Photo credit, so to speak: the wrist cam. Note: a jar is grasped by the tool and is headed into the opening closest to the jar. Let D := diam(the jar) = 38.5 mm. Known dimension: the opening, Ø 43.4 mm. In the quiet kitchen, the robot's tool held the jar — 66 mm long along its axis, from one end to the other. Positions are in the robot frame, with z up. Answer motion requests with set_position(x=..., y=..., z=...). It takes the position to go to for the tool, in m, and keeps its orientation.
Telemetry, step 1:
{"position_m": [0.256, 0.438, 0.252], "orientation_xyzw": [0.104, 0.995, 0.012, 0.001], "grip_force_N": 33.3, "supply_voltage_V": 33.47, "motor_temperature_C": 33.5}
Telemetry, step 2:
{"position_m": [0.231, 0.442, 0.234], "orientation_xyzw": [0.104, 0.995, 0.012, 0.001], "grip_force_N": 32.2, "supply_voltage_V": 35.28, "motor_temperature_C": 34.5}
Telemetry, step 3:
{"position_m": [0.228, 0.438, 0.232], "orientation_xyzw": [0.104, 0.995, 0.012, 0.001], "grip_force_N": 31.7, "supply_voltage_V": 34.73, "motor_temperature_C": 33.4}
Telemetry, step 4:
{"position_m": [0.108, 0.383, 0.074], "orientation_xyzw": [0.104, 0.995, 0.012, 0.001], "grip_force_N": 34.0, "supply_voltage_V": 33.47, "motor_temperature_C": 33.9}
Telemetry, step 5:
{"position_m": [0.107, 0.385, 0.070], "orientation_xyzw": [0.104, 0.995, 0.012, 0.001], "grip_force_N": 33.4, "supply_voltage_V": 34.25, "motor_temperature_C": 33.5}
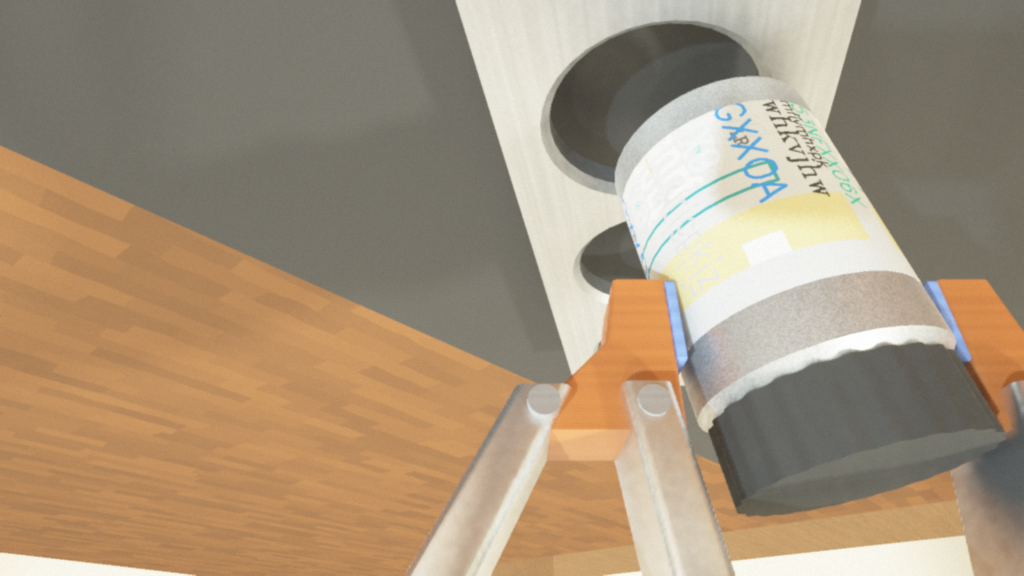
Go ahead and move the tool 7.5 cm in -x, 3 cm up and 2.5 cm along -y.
set_position(x=0.032, y=0.360, z=0.100)
